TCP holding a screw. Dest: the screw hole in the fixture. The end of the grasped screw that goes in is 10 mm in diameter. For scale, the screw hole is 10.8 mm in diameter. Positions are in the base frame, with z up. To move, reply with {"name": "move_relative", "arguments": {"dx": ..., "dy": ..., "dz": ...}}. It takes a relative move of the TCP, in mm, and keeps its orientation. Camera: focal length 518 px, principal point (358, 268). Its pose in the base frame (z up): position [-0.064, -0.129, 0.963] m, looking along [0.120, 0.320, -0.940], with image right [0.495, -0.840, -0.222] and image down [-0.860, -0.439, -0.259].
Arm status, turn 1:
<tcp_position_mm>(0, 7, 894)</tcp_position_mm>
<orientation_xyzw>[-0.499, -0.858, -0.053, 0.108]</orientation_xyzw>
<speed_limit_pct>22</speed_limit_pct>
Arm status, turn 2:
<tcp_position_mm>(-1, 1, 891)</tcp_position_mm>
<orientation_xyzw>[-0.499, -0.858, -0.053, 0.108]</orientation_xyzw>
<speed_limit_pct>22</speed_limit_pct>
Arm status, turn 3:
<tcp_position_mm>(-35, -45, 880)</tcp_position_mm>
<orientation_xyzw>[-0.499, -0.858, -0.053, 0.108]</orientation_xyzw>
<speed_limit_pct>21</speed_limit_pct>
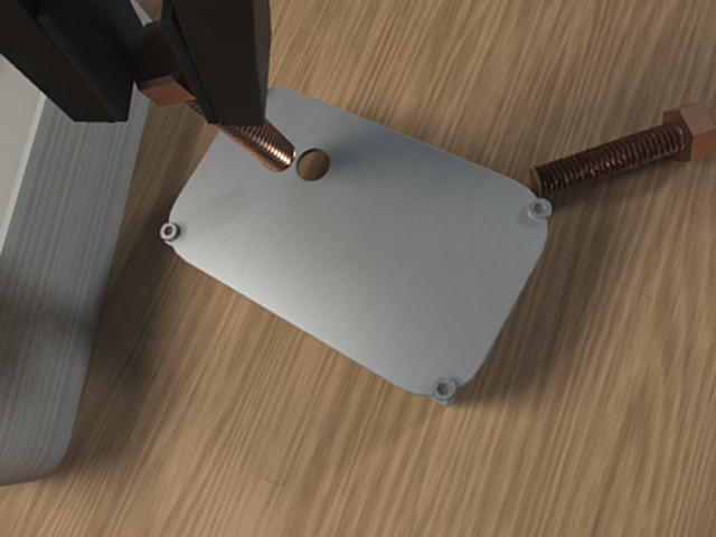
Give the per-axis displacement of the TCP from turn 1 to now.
(-35, -52, -14)
